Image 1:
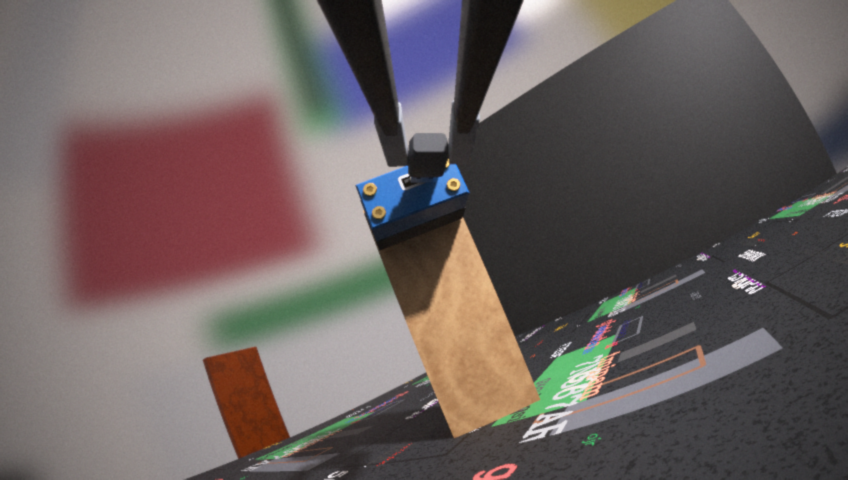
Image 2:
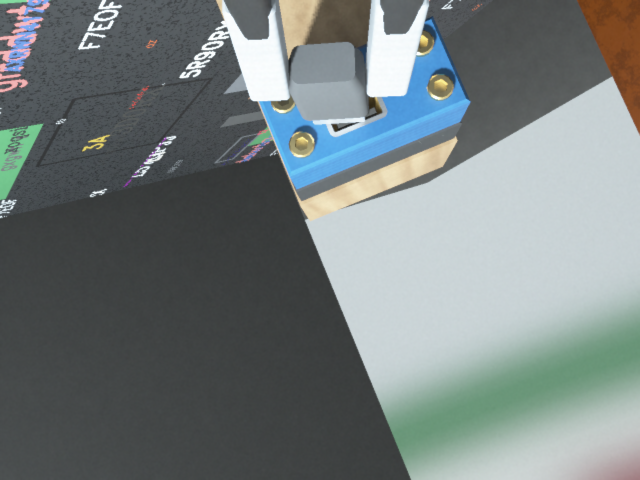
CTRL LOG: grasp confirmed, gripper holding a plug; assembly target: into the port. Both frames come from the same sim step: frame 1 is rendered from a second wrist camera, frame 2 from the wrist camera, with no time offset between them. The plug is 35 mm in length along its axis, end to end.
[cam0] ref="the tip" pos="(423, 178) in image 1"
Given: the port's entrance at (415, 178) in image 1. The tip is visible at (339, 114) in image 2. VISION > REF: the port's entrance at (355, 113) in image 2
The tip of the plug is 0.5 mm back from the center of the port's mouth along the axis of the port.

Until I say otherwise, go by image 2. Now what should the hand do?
Swing the plug's tail end 3° right, pivoting on its tip. Turn it 20° counterclockwise, as seen from its tail end. Shift the plug 3.7 mm right. Then guide it straight in.
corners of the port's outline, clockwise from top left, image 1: (400, 178), (426, 169), (430, 178), (404, 188)
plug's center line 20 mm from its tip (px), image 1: (427, 159)
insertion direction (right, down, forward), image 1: [-0.01, 0.24, 0.97]
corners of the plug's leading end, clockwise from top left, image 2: (313, 106), (364, 103), (365, 121), (314, 125)
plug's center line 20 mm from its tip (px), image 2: (330, 87)
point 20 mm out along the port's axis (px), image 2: (353, 89)
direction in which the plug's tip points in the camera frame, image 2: [0.11, 0.11, 0.99]
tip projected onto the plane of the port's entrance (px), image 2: (339, 114)
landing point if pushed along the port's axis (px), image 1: (423, 178)

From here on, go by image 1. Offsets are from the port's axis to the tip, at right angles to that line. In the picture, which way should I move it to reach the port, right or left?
left

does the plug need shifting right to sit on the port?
no
